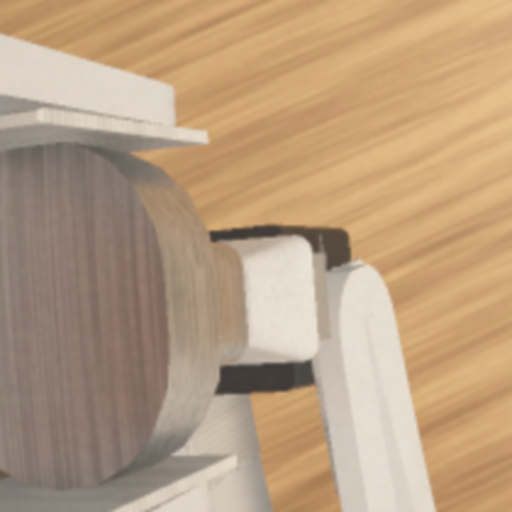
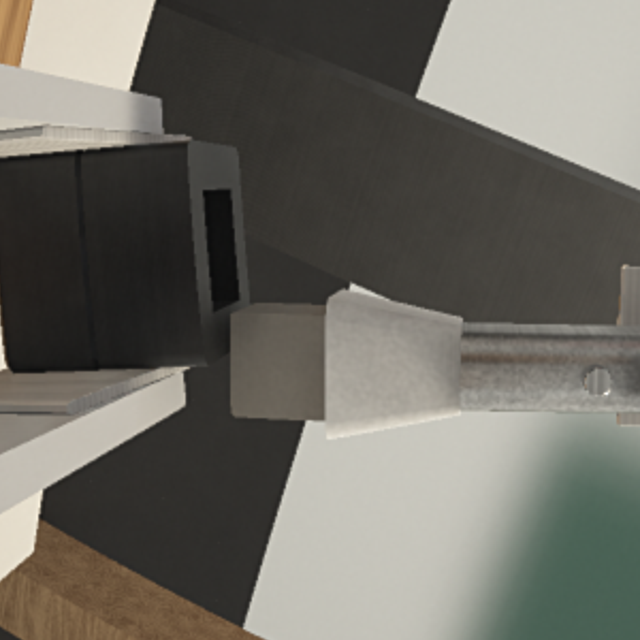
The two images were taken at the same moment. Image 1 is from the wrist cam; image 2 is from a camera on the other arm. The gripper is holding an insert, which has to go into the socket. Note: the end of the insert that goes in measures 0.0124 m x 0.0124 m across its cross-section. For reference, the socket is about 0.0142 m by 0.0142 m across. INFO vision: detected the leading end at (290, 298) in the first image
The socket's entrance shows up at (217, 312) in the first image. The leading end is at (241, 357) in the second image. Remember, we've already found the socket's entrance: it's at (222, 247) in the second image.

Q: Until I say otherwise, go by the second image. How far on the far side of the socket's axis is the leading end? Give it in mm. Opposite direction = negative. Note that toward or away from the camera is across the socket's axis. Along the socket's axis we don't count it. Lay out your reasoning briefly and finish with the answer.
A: The second image: leading end at (241, 357), socket at (222, 247)
The first image: leading end at (290, 298), socket at (217, 312)
Let g be the gap along the axis, d the offset away from the second image's camera, and s the offset downward in the second image
s ≈ 13.4 mm
In the second image it looks 1.3 mm out along the axis: 0.97 g + 0.25 d - 0.01 s = 1.3
In the first image it looks -1.2 mm across the axis (down is positive): -1.0 d + 0.09 s = -1.2
Solving: g = 0.9 mm, d = 2.4 mm
So: 2.4
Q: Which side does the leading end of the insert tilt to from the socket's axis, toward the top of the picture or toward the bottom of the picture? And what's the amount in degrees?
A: Up, 6°
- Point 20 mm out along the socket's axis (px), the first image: (145, 318)
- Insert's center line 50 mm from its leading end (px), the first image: (126, 310)
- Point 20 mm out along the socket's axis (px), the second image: (384, 236)
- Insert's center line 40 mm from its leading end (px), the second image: (567, 367)
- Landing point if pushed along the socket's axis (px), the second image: (234, 357)
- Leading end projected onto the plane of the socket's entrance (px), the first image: (293, 298)
